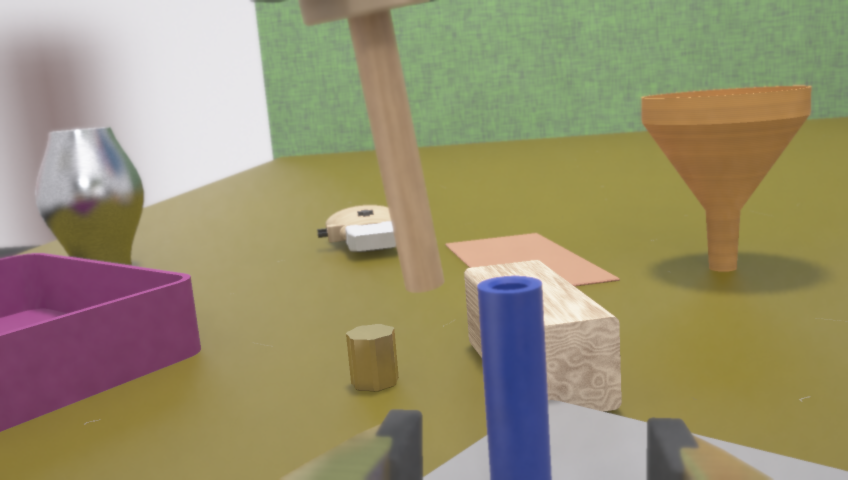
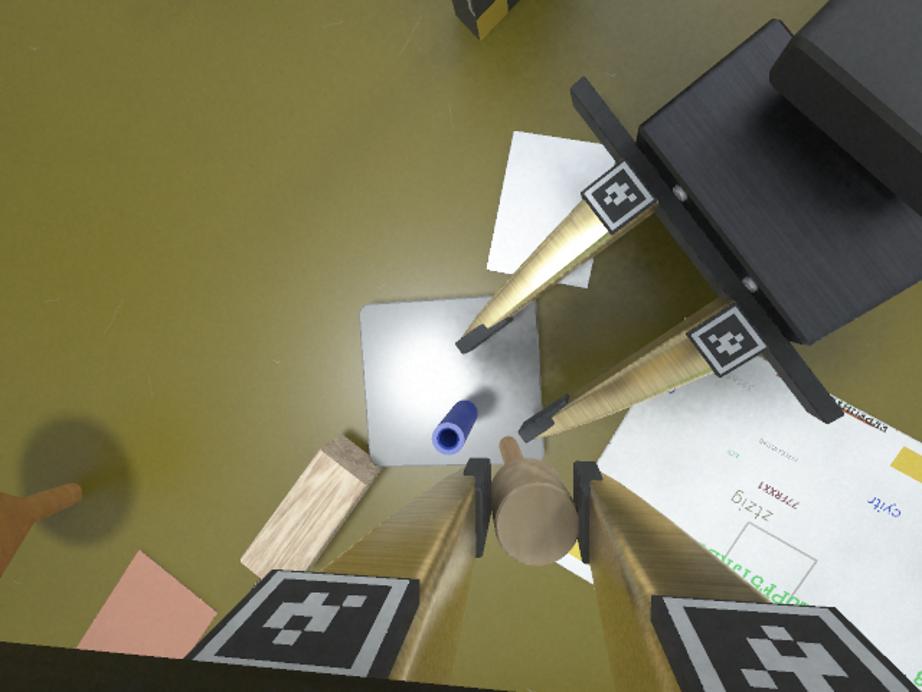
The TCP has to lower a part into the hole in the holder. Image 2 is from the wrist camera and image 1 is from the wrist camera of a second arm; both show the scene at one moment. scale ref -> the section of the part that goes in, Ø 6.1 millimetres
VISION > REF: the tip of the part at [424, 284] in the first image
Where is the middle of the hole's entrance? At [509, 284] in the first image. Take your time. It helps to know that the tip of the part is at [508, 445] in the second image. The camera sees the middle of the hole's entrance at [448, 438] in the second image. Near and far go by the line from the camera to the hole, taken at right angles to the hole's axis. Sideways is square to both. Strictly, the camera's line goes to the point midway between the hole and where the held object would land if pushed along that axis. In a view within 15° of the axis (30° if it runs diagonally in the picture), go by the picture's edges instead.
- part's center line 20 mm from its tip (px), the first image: [398, 159]
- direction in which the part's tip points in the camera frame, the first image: [0.19, 0.94, 0.30]
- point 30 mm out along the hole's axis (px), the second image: [430, 466]
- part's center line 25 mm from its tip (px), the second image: [517, 471]
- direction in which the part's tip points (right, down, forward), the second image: [-0.01, -0.09, 1.00]
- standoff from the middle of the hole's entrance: 5.1 mm
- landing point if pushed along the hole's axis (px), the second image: [508, 441]
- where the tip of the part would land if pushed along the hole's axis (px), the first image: [427, 315]
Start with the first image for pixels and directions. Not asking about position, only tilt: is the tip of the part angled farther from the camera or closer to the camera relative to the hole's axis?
farther
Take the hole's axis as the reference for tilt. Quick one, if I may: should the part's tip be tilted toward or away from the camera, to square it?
Toward
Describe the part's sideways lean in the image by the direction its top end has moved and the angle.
Left, 6°
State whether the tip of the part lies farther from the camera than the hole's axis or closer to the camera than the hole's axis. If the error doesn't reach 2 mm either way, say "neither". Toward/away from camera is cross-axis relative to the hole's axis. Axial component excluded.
closer
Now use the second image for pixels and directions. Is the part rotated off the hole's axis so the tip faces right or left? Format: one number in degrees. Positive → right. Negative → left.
-8
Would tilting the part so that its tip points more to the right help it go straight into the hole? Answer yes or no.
yes
